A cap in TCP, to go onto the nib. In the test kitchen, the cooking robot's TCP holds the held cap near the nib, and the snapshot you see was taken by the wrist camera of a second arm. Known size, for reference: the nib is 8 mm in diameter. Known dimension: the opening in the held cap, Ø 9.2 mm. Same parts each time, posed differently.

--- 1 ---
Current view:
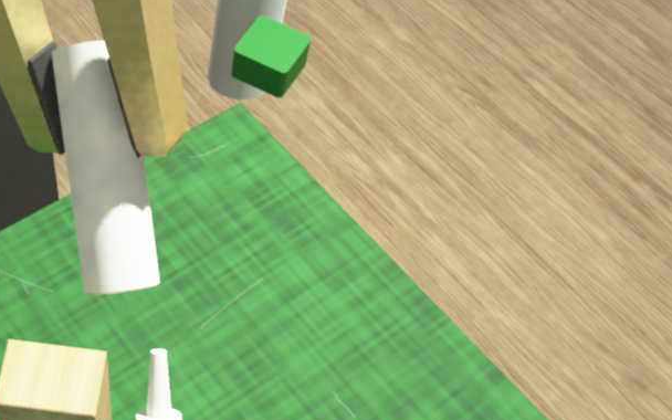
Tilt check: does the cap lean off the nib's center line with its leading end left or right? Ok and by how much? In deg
6.8 degrees right

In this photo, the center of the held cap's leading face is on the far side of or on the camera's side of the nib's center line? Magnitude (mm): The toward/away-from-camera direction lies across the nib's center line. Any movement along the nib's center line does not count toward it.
2 mm to the far side

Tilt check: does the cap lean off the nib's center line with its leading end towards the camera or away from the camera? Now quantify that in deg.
6.4 degrees towards

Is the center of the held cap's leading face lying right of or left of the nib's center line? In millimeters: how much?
6 mm left

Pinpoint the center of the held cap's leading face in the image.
[122, 288]

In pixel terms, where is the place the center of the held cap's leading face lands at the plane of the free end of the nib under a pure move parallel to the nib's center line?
[123, 348]

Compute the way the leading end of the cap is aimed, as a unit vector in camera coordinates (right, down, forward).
[0.12, 0.98, 0.12]

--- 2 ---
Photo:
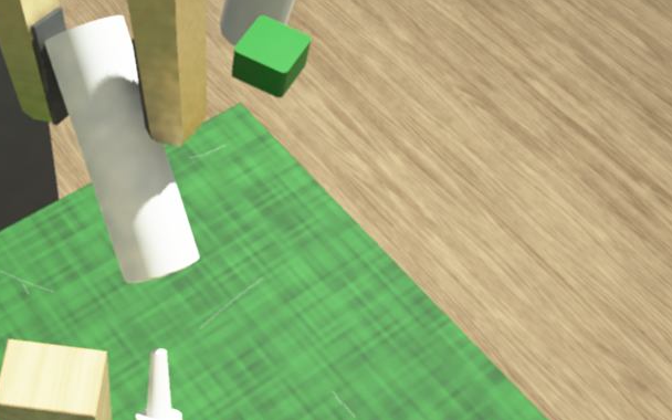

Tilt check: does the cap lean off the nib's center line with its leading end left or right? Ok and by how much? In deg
17.7 degrees right

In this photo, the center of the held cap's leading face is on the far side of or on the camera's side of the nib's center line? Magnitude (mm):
2 mm to the camera's side

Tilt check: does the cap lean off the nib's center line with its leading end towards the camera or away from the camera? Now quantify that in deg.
1.7 degrees towards

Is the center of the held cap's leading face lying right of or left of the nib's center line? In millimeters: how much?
1 mm right

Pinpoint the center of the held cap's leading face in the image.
[162, 270]

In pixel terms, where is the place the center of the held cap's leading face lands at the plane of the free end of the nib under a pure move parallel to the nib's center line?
[162, 354]

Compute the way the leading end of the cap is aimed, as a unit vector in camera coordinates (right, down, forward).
[0.31, 0.93, 0.19]

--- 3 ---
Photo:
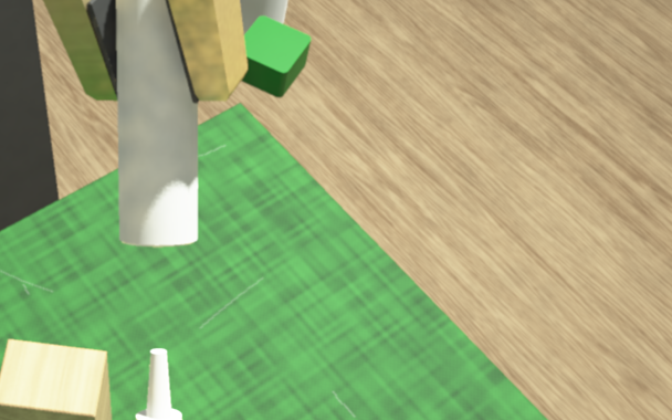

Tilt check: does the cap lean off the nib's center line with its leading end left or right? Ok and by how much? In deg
0.0 degrees

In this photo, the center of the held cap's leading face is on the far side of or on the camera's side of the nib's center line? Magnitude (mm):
0 mm

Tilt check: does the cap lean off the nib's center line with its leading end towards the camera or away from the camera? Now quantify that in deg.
0.0 degrees

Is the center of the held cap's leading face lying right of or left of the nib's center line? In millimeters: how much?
0 mm

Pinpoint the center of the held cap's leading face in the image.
[158, 240]

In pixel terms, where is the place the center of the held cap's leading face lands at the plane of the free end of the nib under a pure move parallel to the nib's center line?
[158, 351]

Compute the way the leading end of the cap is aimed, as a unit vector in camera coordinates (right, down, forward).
[0.00, 0.97, 0.23]
